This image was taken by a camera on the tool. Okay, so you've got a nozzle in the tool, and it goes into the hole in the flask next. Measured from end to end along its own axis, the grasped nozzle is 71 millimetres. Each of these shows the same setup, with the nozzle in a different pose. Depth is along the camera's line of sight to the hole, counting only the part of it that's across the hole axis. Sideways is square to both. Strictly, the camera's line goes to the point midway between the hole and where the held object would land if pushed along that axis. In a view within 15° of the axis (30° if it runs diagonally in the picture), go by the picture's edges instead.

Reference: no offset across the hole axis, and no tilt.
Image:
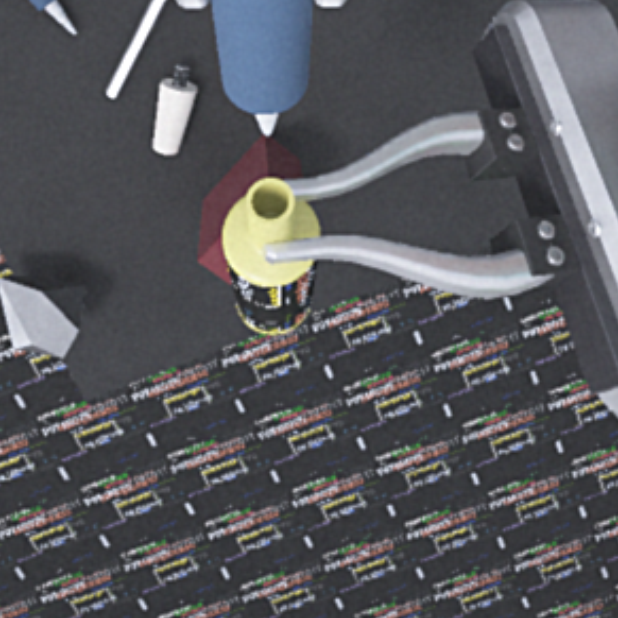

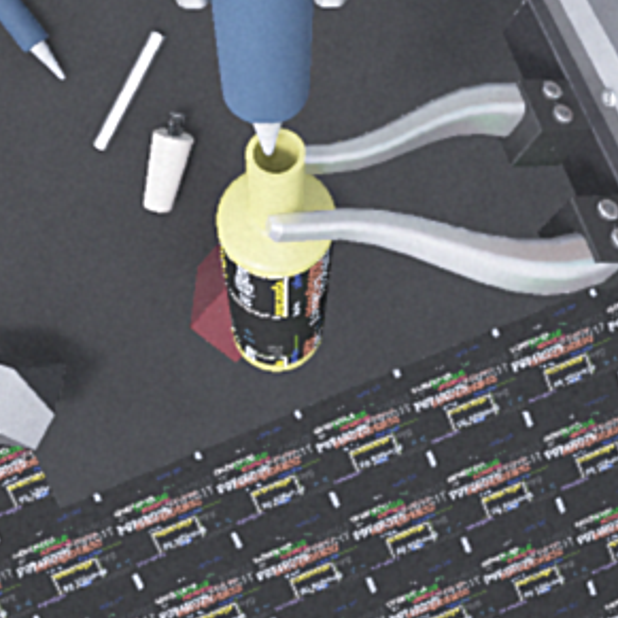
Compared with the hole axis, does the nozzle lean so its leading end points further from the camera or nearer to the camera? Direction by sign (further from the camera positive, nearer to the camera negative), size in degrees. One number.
4
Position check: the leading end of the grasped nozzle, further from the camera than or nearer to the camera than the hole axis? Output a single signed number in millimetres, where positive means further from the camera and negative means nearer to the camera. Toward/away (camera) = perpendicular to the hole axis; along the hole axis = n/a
-0.4
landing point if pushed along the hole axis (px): (268, 155)

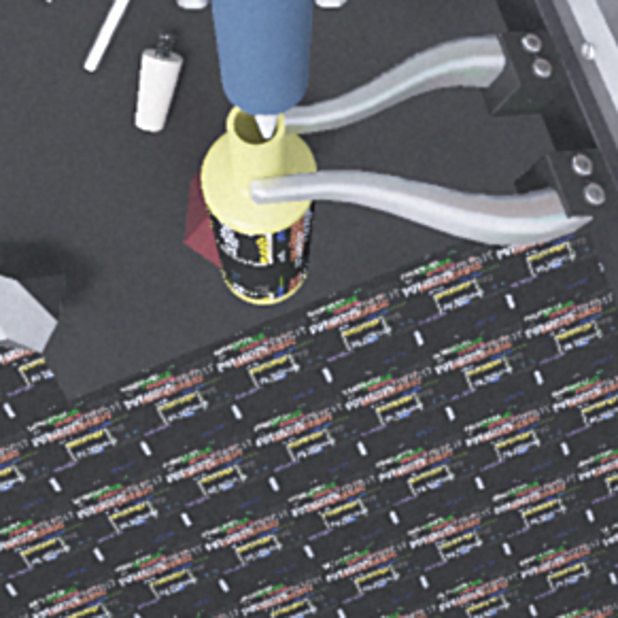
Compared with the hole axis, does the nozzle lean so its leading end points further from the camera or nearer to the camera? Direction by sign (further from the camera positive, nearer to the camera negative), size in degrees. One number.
0
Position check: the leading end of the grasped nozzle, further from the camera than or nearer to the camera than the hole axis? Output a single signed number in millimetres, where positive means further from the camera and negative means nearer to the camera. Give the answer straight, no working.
-3.3
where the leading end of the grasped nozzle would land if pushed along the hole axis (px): (267, 136)

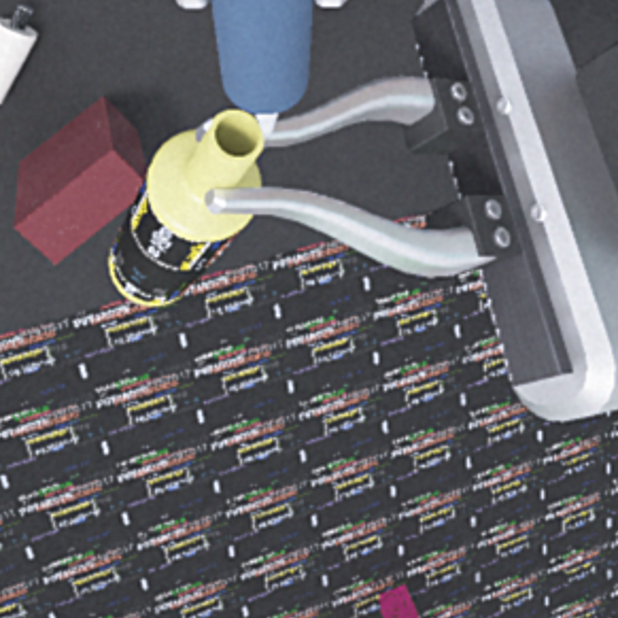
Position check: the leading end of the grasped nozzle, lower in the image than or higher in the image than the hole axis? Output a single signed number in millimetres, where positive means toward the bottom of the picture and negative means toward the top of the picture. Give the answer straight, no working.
1.1
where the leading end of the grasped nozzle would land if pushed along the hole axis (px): (258, 143)

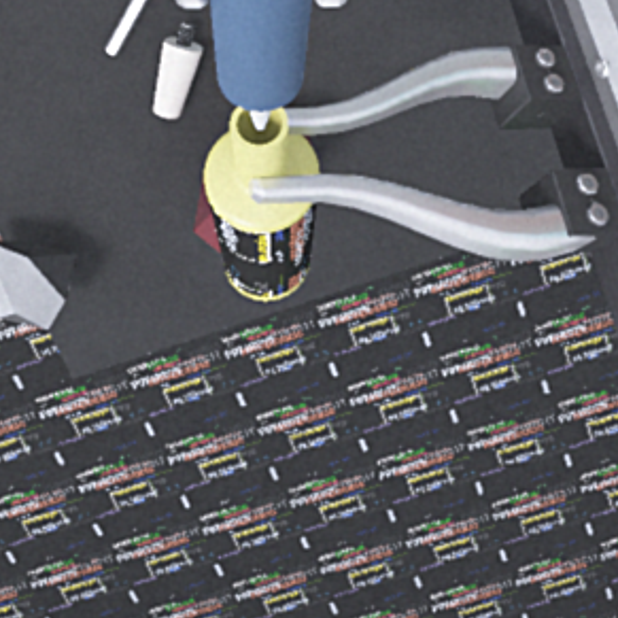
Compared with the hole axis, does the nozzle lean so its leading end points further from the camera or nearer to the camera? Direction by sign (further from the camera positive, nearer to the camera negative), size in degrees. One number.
1
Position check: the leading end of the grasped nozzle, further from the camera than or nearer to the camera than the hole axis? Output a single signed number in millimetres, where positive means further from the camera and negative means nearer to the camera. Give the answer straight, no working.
-1.4
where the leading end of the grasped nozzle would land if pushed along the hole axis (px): (260, 129)

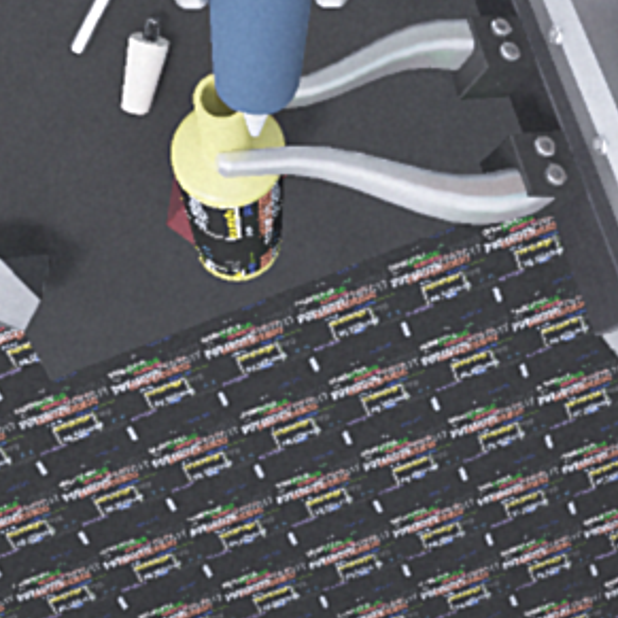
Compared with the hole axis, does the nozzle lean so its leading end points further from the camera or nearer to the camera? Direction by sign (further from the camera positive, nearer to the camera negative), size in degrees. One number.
0
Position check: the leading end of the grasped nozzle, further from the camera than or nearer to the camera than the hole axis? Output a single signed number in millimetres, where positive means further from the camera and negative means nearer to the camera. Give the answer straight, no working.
-10.4
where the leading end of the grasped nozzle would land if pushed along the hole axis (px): (255, 137)

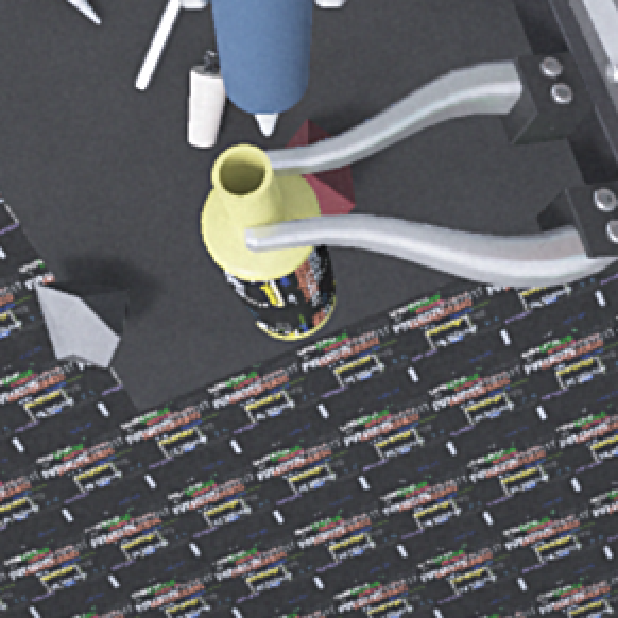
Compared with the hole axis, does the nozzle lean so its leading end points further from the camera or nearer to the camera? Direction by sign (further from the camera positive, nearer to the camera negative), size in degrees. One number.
2
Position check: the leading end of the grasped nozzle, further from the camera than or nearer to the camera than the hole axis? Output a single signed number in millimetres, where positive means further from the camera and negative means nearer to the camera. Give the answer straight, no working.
7.1
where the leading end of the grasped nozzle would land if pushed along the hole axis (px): (267, 131)

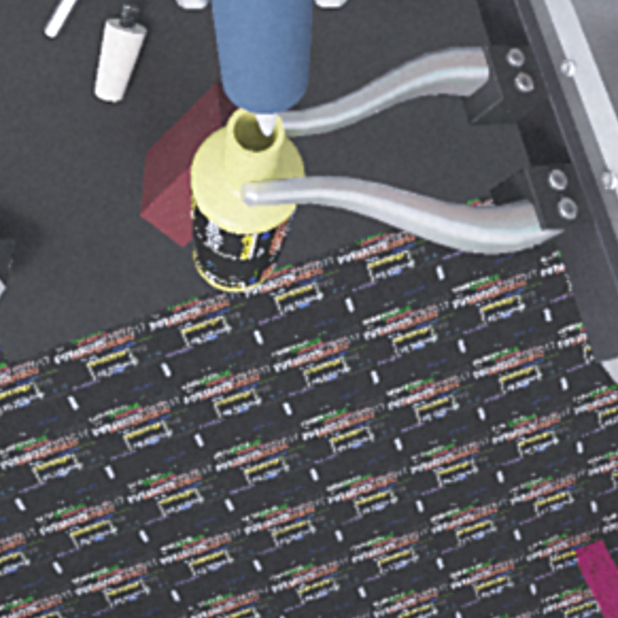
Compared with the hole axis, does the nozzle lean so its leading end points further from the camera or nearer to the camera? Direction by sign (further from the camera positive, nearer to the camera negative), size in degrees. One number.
-1
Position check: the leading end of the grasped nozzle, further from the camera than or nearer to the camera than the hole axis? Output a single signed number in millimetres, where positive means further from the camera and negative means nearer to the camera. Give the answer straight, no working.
-1.7
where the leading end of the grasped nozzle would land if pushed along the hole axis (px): (265, 140)
